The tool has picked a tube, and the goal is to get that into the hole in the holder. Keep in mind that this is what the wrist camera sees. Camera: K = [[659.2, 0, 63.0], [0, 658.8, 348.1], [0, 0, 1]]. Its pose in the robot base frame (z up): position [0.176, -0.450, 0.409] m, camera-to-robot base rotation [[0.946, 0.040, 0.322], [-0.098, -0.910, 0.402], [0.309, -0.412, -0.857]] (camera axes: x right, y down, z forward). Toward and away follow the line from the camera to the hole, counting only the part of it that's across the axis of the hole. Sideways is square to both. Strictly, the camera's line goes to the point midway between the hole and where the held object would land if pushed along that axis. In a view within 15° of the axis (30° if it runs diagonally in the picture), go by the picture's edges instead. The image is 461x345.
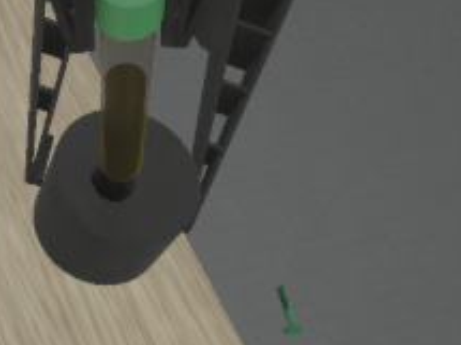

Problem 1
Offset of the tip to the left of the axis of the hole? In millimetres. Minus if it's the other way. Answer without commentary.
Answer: 0
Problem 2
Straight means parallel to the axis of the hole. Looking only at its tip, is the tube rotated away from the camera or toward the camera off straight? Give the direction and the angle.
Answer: Away from the camera, 9°
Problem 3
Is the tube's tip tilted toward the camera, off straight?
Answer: No.
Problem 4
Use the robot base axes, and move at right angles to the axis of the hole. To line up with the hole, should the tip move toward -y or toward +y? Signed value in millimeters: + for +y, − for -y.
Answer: 0
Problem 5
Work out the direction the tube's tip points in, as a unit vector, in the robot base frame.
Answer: [0.37, 0.12, -0.92]
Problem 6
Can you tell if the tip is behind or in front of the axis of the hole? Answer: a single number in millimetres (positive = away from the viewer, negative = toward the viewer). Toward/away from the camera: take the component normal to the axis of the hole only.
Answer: 0
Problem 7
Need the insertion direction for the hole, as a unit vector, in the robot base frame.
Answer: [0.09, 0.13, -0.99]
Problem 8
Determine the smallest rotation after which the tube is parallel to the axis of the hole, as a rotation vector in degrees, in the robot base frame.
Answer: [0, 17, 2]
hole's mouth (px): (113, 181)
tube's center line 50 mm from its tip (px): (128, 22)
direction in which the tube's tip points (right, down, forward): [0.06, 0.28, 0.96]
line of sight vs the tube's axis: 32°
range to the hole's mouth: 18.6 cm
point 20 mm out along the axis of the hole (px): (138, 138)
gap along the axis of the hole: 7 mm
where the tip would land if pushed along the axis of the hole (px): (113, 179)
